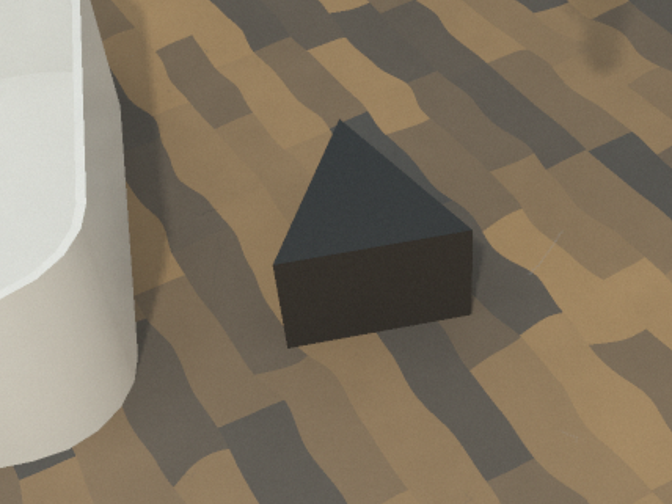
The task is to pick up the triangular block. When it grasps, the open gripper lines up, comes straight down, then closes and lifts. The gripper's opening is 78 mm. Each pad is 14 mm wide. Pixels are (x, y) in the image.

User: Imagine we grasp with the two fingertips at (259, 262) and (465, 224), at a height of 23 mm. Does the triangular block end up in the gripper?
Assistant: Yes
